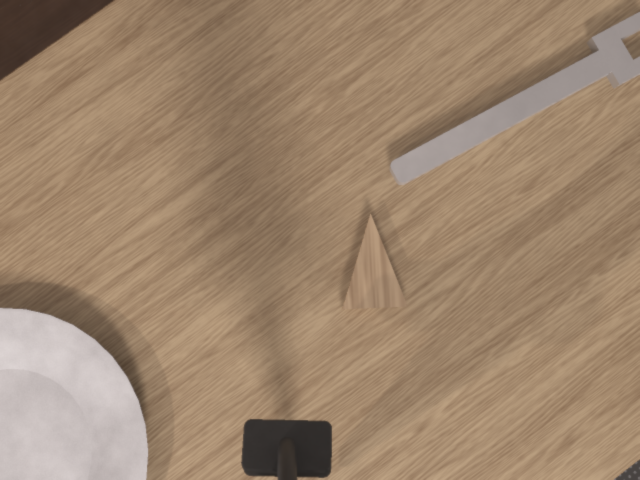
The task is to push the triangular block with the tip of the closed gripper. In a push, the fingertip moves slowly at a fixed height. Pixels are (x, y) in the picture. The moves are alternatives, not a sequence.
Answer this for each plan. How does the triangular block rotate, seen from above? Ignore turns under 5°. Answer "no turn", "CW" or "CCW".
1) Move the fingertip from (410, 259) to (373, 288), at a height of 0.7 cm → CW
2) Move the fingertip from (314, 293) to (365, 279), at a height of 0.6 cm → CCW
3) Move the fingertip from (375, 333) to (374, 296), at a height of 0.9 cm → no turn
